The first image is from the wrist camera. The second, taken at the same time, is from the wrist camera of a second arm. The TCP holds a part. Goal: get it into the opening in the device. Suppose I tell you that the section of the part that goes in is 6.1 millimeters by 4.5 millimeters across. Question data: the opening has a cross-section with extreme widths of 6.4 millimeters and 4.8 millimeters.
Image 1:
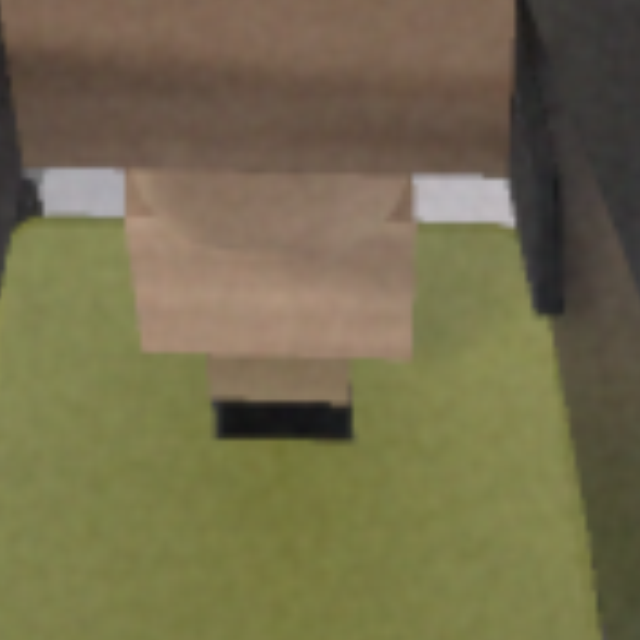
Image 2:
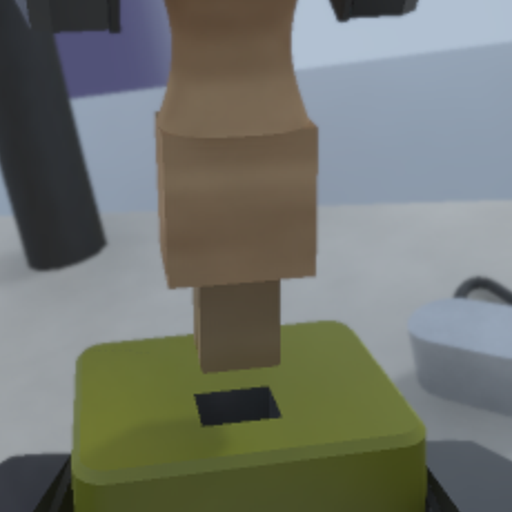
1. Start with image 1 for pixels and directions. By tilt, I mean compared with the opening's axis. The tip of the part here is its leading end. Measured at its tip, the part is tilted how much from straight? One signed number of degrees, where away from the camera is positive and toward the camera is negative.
-5°
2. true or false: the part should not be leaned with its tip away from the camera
false
